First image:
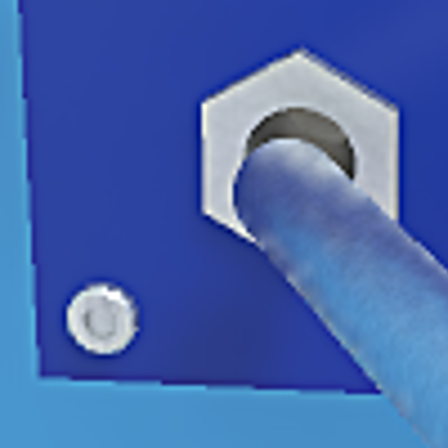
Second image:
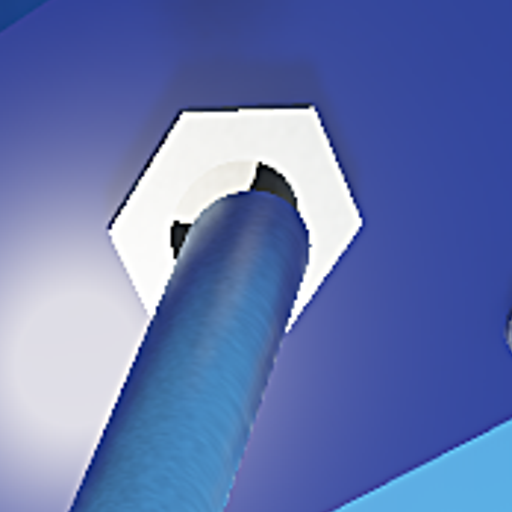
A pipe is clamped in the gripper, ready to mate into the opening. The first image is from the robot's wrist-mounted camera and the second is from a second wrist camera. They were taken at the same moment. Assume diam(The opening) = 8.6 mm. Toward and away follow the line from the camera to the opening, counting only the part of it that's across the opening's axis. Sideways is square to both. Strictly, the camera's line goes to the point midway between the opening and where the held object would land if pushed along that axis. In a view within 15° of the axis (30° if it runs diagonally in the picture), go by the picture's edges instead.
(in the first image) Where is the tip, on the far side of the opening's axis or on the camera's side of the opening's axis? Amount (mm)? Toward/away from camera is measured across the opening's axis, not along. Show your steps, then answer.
The first image: tip at (286, 193), opening at (299, 163)
The second image: tip at (247, 251), opening at (234, 227)
Let g be the gap along the axis, d the offset away from the first image's camera, and s the offset to the right in the first image
s ≈ 0.1 mm
In the first image it looks 2.4 mm out along the axis: 0.32 g + 0.95 d = 2.4
In the second image it looks 1.7 mm out along the axis: 0.26 g - 0.85 d - 0.45 s = 1.7
Solving: g = 7.1 mm, d = 0.1 mm
Final answer: 0.1 mm to the far side

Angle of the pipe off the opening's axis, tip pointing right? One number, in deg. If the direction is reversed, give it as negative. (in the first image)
-17

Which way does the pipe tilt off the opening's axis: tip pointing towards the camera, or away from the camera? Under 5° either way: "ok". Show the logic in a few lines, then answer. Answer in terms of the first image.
Tip at (286, 193)
30 mm back along its center line: (388, 302)
If it were straight, that would be at (221, 332)
The difference has a component of 88.3 px towards the camera
At about 14.5 px/mm, that's 88.3 / 14.5 = 6.1 mm
Its back end leans asin(6.1 / 30) = 12° that way, so its tip points away from the camera
Final answer: Away
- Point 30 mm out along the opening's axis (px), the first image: (238, 294)
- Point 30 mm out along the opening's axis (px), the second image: (301, 354)
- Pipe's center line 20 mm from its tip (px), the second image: (184, 413)
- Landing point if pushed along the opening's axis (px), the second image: (233, 226)
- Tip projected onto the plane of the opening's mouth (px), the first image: (299, 165)

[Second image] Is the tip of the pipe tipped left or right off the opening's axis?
Right
